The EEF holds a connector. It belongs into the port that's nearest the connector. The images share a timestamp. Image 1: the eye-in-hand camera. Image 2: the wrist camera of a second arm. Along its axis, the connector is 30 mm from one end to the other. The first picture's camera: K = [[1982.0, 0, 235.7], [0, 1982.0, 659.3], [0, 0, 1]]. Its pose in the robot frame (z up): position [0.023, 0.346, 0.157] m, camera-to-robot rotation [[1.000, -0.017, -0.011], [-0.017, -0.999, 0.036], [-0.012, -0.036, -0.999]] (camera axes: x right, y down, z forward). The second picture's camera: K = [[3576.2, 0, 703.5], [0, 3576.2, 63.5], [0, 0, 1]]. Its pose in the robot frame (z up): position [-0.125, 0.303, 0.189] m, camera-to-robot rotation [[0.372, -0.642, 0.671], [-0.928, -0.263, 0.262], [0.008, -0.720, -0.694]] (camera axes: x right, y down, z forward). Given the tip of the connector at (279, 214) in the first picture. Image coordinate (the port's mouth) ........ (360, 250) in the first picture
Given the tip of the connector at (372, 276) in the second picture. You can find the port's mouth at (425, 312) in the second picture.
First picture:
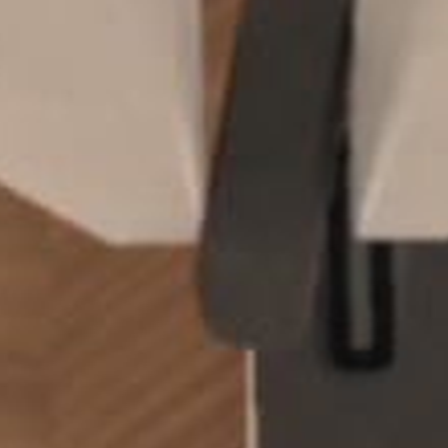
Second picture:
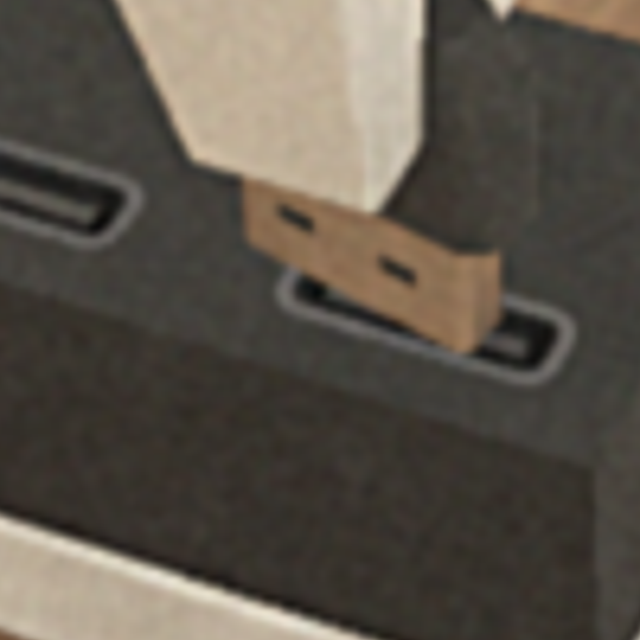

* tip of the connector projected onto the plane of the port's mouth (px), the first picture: (278, 247)
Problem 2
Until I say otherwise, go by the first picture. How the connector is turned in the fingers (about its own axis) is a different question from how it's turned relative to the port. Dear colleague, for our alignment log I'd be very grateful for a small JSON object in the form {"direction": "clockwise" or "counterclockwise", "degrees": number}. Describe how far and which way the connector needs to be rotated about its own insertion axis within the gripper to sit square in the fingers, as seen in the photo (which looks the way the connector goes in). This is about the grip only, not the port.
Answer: {"direction": "counterclockwise", "degrees": 11}
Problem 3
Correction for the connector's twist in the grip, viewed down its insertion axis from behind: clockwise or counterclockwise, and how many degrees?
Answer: Counterclockwise 11°
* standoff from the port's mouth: 11 mm
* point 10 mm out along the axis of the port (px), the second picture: (418, 218)
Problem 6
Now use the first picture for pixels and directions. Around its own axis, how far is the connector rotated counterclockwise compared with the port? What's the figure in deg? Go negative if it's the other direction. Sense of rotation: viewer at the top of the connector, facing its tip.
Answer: -11
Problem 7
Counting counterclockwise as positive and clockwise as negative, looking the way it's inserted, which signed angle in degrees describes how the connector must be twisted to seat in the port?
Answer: 11°
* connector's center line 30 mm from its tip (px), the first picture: (279, 96)
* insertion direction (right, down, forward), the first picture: [0.01, 0.04, 1.00]
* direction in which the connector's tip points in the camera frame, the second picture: [-0.02, 0.71, 0.70]
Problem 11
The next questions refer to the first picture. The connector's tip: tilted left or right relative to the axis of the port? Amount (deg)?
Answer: right, 1°
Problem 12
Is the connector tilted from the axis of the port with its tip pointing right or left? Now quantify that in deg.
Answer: right, 1°
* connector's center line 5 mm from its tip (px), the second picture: (369, 228)
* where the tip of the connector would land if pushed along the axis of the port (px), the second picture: (381, 375)
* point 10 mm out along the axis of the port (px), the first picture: (366, 219)
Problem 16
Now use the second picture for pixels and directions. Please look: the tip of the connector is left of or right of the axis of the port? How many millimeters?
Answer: left, 4 mm
